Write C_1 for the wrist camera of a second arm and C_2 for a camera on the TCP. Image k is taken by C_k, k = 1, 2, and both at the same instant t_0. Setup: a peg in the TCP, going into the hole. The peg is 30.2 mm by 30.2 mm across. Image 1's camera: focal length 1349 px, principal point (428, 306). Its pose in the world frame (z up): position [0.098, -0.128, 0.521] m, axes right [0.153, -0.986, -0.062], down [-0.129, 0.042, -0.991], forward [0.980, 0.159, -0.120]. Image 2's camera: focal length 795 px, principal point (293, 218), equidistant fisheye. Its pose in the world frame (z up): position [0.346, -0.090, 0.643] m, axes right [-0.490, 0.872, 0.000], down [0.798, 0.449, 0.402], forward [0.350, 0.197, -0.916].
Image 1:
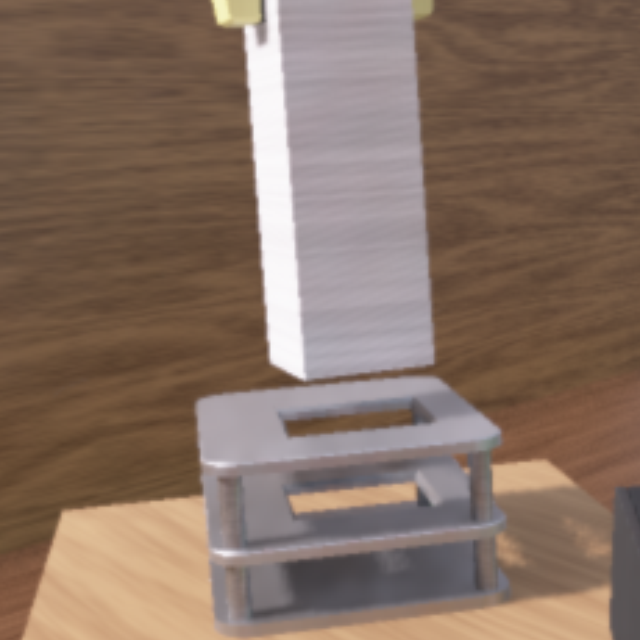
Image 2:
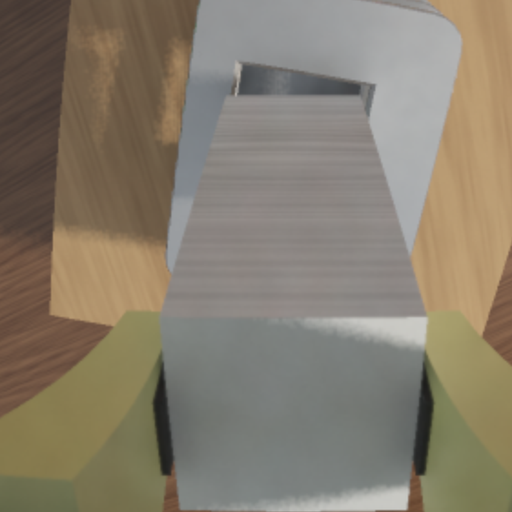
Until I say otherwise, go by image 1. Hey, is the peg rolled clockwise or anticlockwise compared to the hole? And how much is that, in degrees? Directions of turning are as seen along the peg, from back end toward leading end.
anticlockwise, 10°
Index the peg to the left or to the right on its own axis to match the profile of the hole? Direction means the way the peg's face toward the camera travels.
left
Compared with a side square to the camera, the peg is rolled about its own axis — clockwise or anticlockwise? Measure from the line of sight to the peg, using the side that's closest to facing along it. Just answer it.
anticlockwise
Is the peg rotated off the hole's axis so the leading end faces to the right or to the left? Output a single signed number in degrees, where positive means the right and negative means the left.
0
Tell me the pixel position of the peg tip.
(350, 363)
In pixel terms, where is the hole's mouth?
(354, 415)
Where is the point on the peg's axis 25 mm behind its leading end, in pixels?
(342, 255)
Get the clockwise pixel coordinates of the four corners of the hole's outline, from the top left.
(280, 409), (410, 397), (434, 422), (291, 436)
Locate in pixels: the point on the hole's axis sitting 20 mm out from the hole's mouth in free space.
(348, 330)
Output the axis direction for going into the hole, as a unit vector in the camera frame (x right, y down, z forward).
[0.06, 0.99, 0.12]
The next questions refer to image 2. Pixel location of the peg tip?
(293, 159)
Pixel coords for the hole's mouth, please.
(294, 138)
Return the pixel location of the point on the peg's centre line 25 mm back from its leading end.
(293, 200)
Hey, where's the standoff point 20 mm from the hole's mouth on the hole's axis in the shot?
(294, 166)
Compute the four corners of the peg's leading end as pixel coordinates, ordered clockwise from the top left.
(225, 96), (360, 96), (356, 219), (229, 219)
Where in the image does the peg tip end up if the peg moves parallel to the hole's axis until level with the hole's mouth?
(293, 142)
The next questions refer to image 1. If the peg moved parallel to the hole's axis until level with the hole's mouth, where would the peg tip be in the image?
(353, 415)
